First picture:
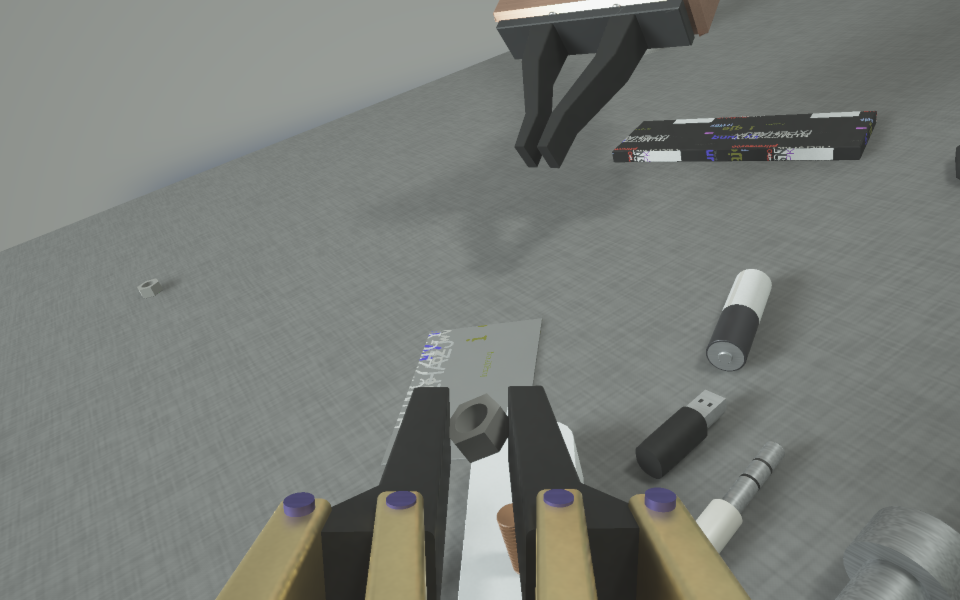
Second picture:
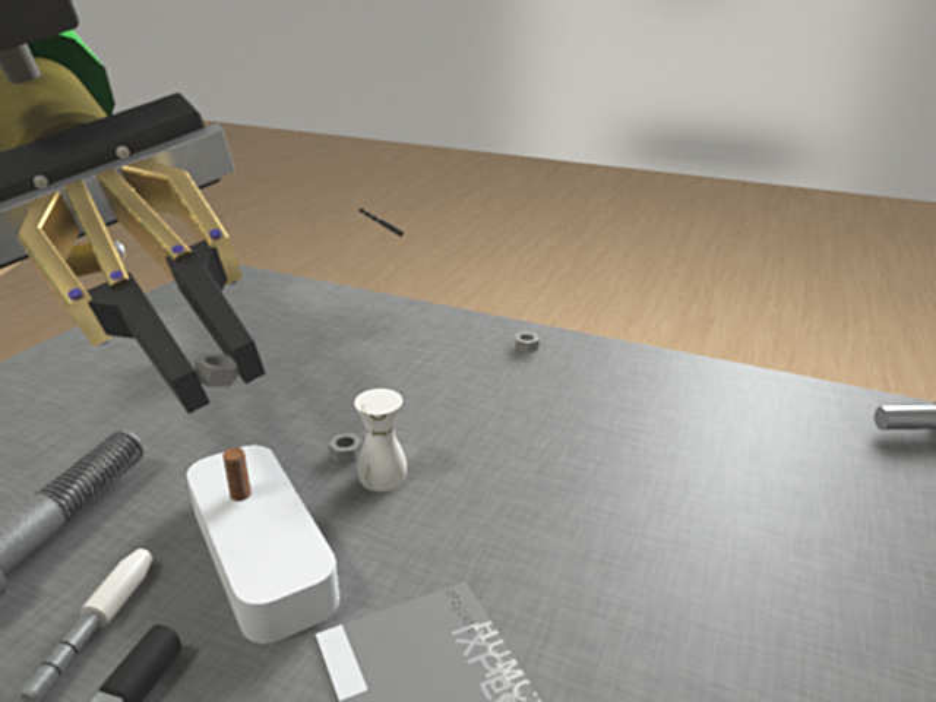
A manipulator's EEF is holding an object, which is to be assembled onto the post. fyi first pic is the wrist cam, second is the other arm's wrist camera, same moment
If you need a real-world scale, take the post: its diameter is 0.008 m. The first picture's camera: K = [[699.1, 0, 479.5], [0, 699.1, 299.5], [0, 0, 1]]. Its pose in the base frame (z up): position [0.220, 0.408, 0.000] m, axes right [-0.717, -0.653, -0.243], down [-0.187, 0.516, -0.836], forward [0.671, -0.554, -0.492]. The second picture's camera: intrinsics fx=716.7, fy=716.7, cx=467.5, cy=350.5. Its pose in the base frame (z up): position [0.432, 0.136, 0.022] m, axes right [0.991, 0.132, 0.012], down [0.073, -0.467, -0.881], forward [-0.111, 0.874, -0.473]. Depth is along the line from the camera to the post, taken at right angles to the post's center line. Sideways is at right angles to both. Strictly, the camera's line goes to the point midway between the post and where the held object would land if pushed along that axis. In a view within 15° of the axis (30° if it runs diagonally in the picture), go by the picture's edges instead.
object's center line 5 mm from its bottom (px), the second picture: (217, 366)
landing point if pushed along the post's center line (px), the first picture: (515, 525)
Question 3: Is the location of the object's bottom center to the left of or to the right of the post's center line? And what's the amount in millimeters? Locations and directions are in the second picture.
left, 1.7 mm
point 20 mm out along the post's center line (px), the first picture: (492, 456)
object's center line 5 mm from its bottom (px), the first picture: (475, 423)
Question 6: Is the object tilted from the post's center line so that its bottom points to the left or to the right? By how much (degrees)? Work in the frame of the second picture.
left, 16°
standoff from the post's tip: 29.3 mm
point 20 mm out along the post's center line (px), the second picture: (225, 406)
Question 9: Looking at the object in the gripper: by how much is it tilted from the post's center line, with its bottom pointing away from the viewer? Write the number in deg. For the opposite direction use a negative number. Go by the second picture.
-4
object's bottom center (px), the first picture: (486, 438)
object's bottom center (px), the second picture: (215, 379)
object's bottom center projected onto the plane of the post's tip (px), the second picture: (227, 449)
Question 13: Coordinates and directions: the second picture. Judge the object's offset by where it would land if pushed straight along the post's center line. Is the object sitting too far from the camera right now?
Yes
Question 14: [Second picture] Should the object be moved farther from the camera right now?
No
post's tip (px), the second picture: (233, 453)
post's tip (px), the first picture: (511, 514)
